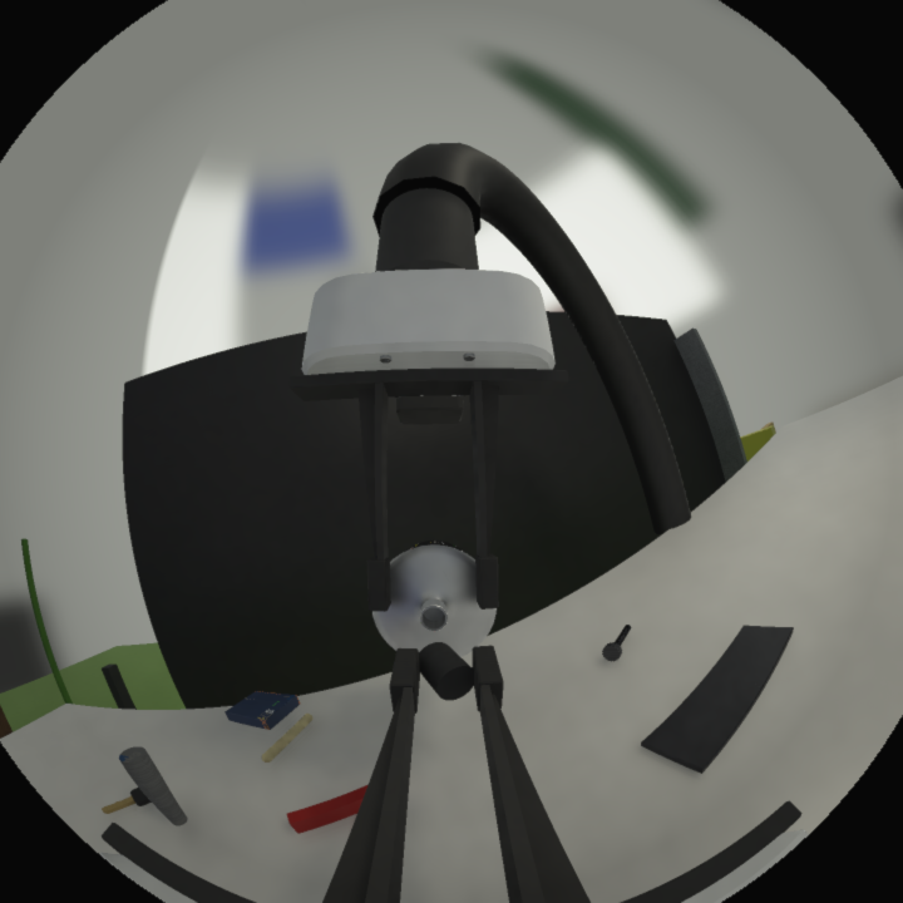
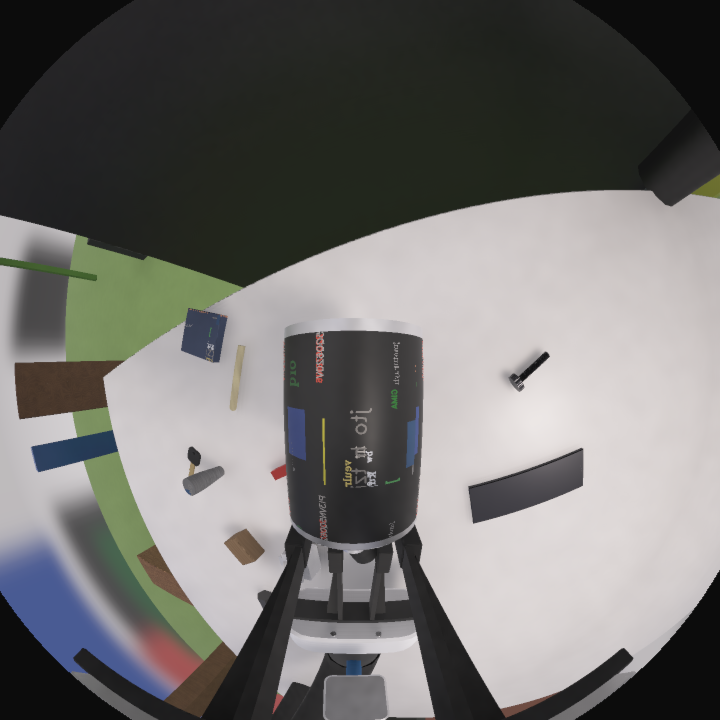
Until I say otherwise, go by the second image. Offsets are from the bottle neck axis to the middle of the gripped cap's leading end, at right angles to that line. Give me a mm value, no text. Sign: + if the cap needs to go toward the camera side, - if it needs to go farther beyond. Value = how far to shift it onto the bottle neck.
15.7
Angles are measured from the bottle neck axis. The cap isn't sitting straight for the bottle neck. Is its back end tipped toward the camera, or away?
Away
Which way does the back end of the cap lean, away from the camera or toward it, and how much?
Away from the camera, 14 degrees.
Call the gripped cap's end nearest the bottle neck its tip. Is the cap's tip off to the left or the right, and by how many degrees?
The left, 26°
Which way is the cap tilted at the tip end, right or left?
Left
